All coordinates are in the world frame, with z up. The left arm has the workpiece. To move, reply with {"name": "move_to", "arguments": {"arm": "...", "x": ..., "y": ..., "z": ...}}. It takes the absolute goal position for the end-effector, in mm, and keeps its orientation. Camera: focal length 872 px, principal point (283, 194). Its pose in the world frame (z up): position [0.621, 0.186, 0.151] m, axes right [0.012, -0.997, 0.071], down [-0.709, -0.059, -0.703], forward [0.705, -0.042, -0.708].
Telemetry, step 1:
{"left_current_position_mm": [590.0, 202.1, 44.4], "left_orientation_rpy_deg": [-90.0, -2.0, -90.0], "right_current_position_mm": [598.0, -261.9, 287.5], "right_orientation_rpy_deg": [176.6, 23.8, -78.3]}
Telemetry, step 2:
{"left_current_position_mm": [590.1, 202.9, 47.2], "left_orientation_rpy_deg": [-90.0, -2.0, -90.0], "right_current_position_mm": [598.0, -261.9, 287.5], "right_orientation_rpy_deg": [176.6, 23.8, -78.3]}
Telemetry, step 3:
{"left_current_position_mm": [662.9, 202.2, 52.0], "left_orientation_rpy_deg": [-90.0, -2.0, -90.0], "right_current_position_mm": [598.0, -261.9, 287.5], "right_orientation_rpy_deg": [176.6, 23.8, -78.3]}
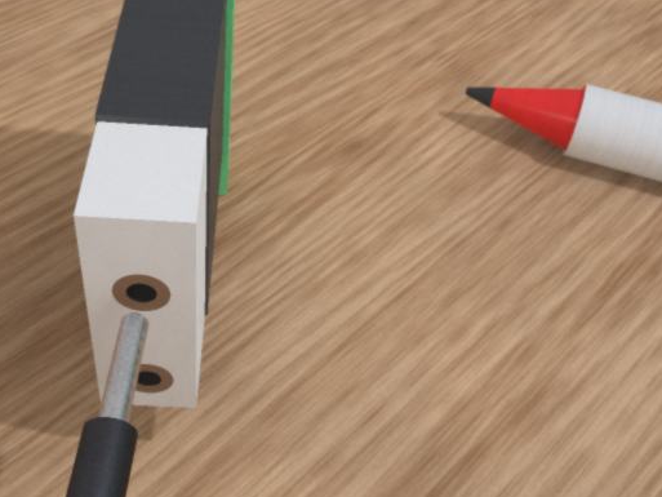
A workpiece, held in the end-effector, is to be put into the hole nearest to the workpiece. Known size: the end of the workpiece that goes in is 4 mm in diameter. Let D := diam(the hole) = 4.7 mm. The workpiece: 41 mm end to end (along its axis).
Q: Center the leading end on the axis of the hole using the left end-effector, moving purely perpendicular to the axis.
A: {"name": "move_to", "arguments": {"arm": "left", "x": 662.9, "y": 202.4, "z": 49.6}}
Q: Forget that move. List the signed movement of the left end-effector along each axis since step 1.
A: [72.9, 0.1, 7.6]
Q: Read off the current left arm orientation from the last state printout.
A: [-90.0, -2.0, -90.0]
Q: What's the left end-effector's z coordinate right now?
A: 52.0
